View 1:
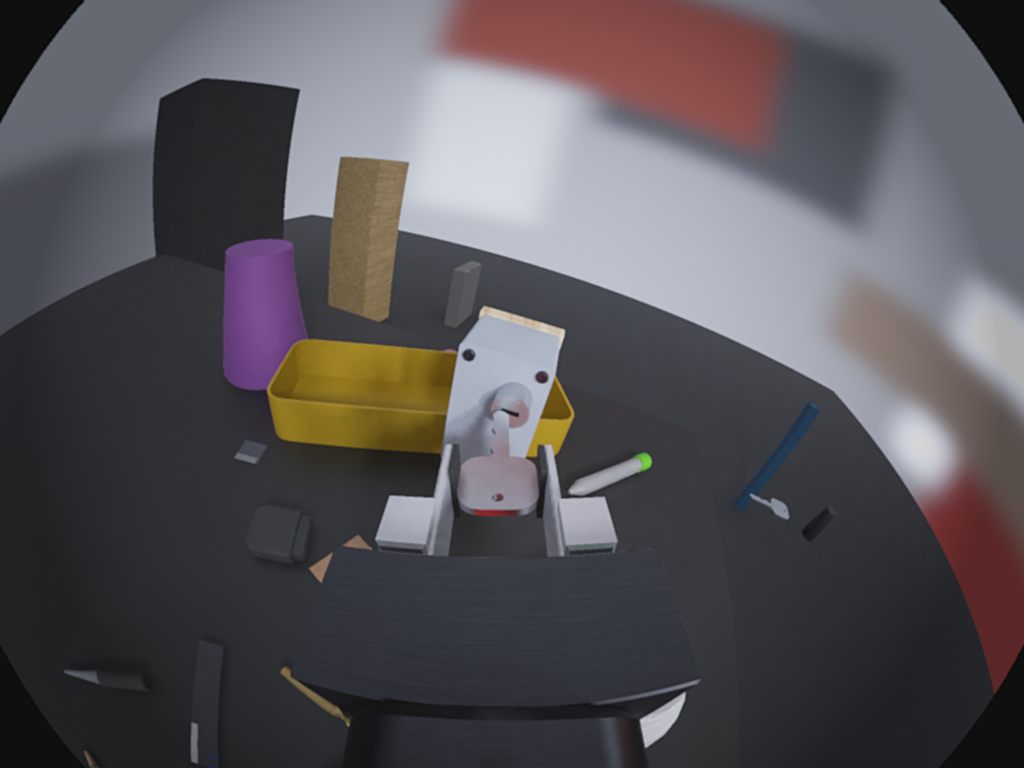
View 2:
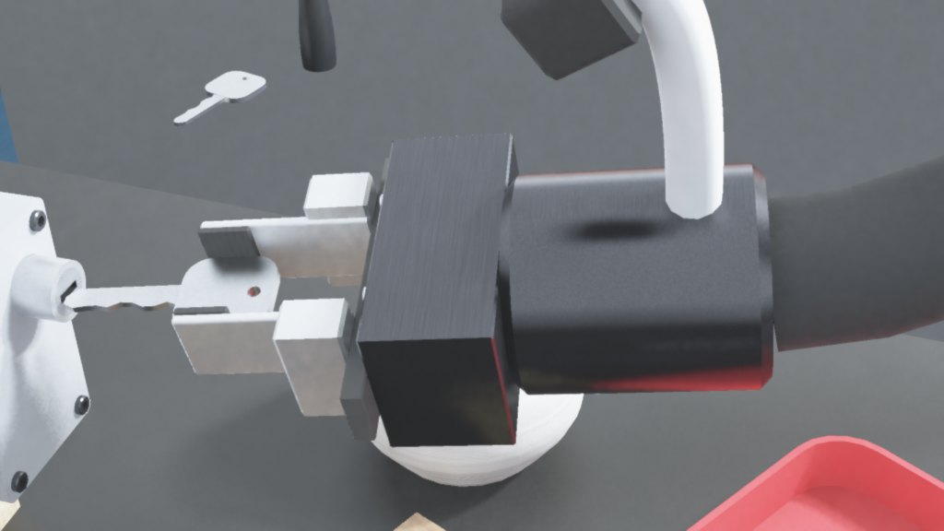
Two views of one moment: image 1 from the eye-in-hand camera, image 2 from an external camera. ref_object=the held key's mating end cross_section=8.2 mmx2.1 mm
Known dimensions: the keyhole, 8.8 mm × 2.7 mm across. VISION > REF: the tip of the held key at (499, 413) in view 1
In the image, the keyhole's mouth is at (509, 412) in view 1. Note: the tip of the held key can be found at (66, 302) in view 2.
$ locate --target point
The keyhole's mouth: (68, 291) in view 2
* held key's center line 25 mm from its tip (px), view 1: (499, 445)
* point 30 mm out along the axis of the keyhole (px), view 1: (496, 455)
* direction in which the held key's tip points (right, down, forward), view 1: [-0.02, -0.46, 0.89]
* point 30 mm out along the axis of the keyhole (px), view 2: (162, 307)
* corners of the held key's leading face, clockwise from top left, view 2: (66, 297), (69, 301), (66, 308), (64, 303)
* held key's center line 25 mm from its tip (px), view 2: (149, 299)
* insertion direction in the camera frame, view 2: [-0.96, -0.14, 0.25]
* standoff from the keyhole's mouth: 2 mm
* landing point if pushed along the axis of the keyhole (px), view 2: (60, 301)
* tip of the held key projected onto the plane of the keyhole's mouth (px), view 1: (500, 410)
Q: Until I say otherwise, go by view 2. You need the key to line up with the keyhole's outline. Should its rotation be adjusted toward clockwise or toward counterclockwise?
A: It should be adjusted toward clockwise.
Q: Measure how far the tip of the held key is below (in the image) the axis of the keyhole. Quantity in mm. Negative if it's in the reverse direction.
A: +3
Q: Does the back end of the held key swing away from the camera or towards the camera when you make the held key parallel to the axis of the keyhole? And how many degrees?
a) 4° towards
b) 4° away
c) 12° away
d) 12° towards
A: a
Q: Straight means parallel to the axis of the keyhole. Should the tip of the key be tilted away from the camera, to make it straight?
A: Yes
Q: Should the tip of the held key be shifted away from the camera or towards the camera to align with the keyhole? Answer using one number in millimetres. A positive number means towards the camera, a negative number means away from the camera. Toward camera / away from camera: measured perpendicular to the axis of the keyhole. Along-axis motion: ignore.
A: -3
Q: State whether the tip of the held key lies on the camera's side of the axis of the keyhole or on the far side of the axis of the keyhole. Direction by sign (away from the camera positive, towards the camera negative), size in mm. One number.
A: -3
